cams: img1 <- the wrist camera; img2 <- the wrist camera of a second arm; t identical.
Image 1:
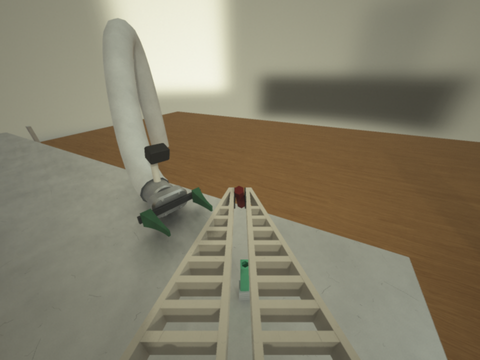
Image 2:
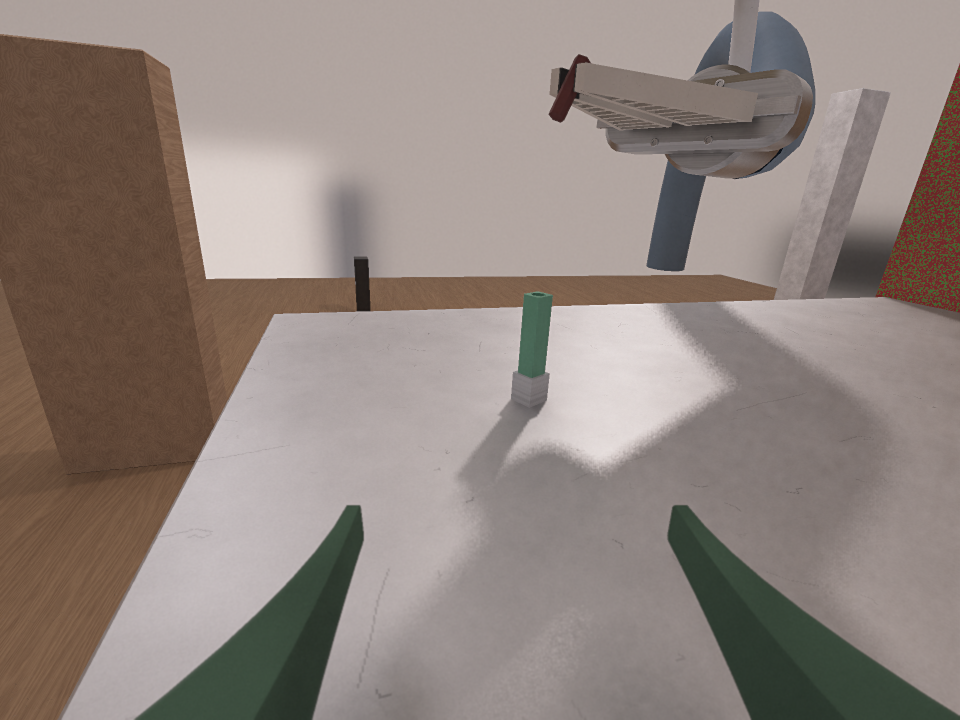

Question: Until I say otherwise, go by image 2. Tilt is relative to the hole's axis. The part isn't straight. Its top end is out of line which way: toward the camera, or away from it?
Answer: away
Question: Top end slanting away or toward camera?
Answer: away
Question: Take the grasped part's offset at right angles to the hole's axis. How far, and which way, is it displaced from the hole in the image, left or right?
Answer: 0.8 mm right
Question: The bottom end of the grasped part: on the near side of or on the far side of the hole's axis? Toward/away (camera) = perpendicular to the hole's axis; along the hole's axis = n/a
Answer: Near side
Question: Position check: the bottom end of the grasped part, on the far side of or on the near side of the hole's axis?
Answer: Near side
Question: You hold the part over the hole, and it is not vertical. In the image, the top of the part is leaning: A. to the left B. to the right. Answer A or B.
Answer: B
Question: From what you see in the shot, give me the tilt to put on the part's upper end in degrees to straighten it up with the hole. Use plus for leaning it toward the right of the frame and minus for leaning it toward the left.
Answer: -21°
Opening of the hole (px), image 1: (245, 264)
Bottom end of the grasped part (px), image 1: (241, 204)
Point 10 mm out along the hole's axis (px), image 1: (245, 258)
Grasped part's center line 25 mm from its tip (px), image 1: (239, 191)
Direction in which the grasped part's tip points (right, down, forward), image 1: [0.08, 0.53, 0.84]
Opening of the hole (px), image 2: (538, 294)
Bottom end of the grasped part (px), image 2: (556, 117)
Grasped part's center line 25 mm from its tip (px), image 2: (581, 64)
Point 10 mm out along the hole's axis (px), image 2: (540, 275)
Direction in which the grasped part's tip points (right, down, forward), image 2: [-0.43, 0.90, 0.08]
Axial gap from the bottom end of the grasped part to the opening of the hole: 82.6 mm
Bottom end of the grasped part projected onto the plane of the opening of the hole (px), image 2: (539, 296)
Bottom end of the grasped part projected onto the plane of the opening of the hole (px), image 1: (241, 261)
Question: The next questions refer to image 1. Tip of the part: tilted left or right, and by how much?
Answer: Right by 4°
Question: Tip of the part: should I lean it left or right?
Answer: Left.
